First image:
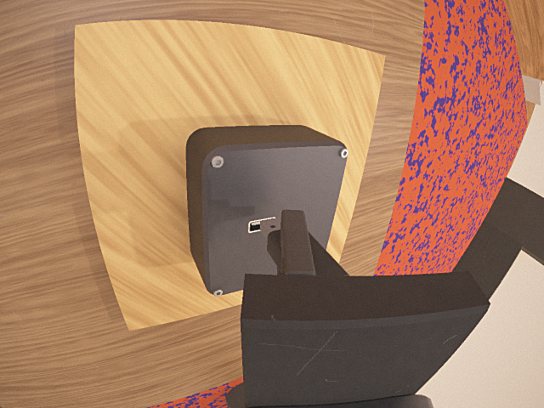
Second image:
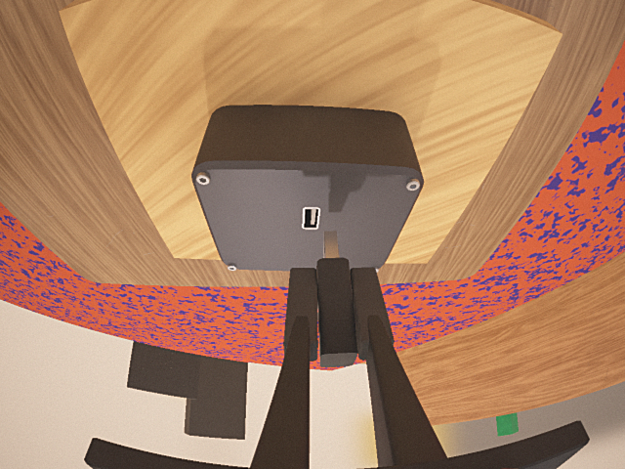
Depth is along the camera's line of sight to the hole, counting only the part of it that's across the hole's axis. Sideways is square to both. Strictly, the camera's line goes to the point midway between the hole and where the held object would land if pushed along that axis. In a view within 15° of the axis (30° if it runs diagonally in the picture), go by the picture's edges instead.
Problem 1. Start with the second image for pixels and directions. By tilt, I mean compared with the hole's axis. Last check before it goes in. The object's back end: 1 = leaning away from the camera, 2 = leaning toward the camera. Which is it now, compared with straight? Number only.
2
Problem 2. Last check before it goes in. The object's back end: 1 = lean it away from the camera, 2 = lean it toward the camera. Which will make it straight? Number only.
1
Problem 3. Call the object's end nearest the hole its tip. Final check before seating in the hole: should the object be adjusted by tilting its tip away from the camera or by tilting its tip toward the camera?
It should be adjusted by tilting its tip 4° toward the camera.
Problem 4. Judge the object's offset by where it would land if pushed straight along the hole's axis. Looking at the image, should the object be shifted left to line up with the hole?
Yes
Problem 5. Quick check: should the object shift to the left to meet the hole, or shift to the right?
It should shift to the left.
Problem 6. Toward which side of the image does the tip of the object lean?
Left
